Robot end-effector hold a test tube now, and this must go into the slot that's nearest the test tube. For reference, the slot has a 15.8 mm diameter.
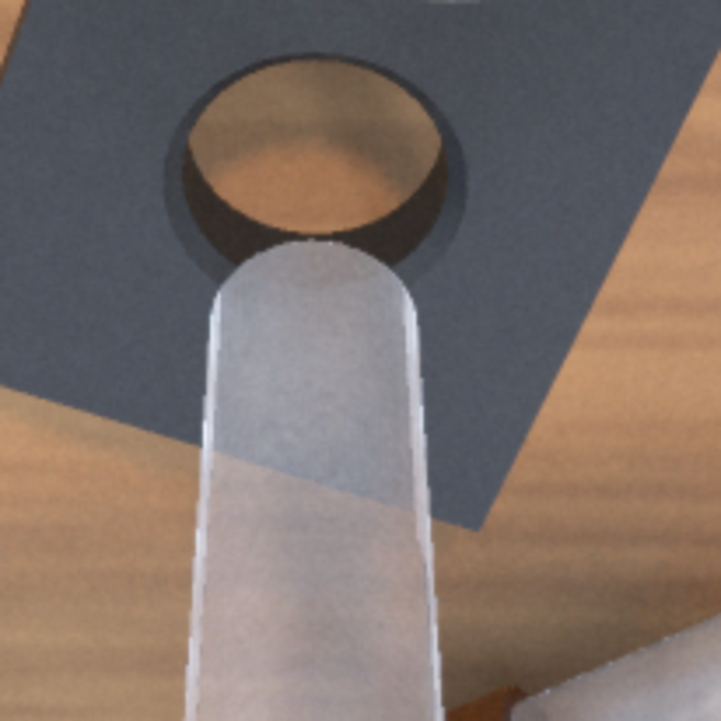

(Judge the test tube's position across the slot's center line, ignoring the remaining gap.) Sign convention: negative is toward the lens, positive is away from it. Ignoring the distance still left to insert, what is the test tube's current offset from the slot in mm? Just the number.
5.1
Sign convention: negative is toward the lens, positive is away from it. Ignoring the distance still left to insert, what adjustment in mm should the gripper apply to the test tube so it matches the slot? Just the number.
-5.1
